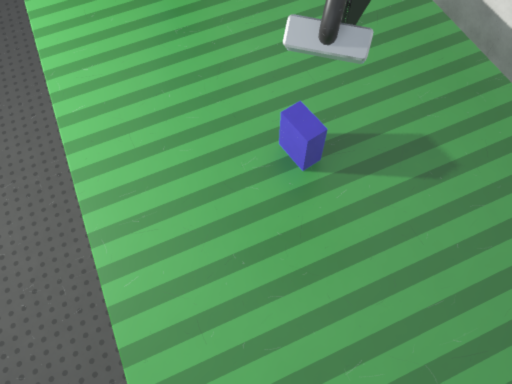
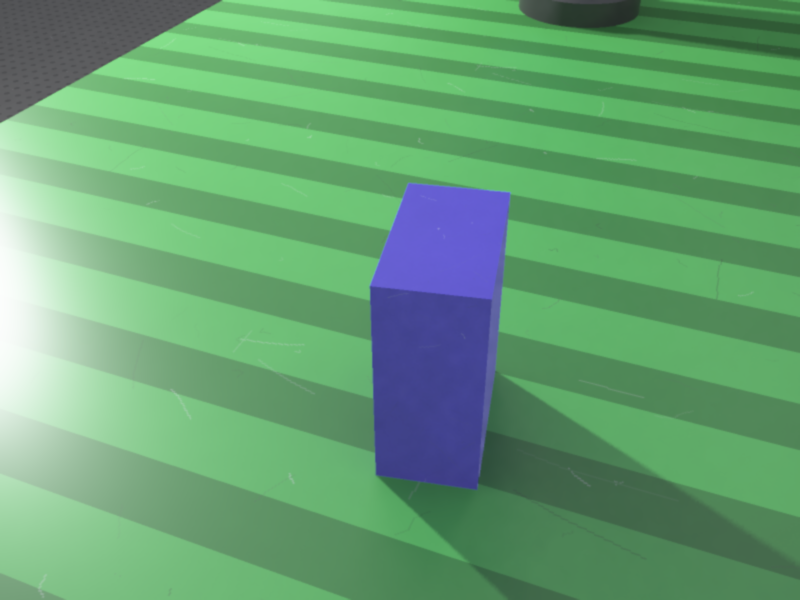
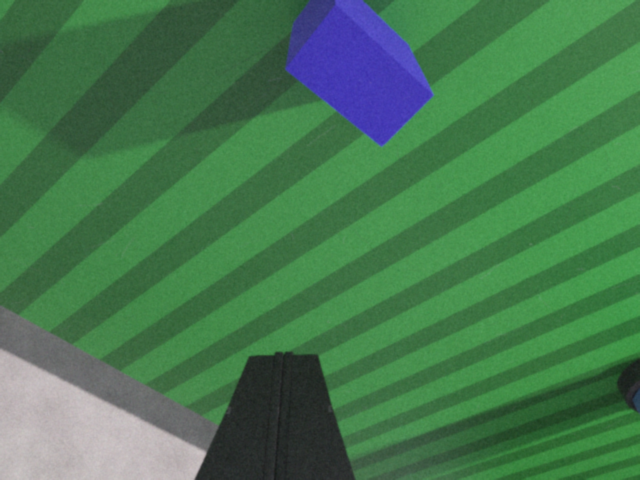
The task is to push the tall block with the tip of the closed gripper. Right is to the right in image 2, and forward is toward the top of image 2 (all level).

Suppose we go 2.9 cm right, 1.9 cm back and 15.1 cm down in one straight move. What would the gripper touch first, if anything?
Nothing
